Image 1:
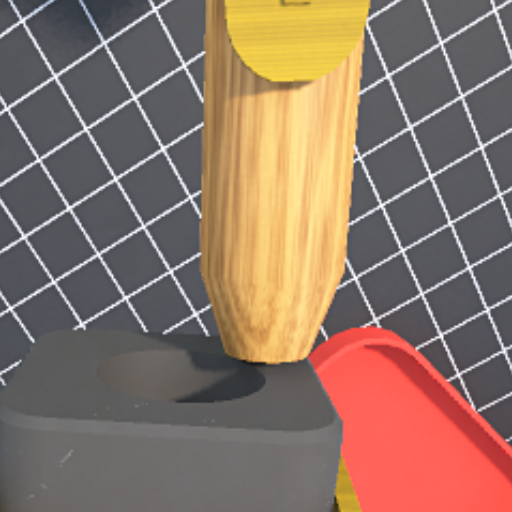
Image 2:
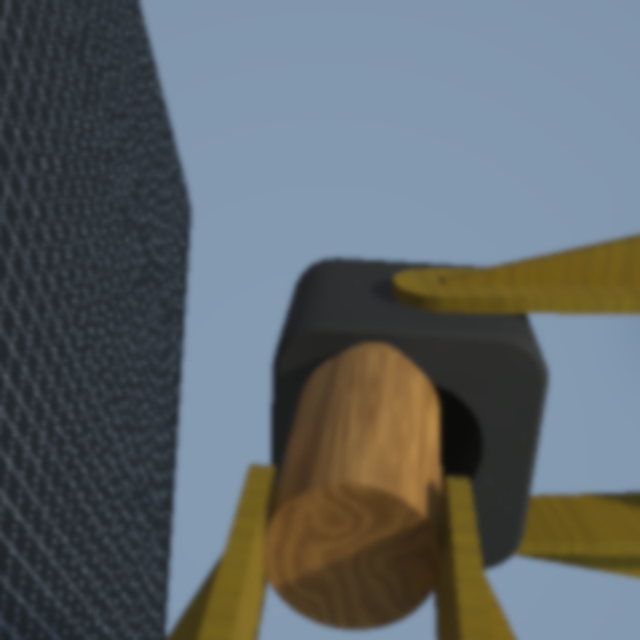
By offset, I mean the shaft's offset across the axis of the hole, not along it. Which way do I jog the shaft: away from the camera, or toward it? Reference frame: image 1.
toward
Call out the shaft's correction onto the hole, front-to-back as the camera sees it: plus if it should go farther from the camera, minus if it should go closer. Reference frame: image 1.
-7.8 mm
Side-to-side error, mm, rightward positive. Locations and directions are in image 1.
12.0 mm
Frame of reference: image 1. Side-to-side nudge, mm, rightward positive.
-12.0 mm
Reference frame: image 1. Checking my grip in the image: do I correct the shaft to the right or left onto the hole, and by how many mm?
Left, 12.0 mm
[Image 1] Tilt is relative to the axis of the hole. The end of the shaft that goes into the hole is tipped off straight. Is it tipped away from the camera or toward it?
toward
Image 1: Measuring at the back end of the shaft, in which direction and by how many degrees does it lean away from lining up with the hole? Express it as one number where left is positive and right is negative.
+3°
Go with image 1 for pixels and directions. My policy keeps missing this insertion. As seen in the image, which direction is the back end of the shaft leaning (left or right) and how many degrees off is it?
Left, 3 degrees
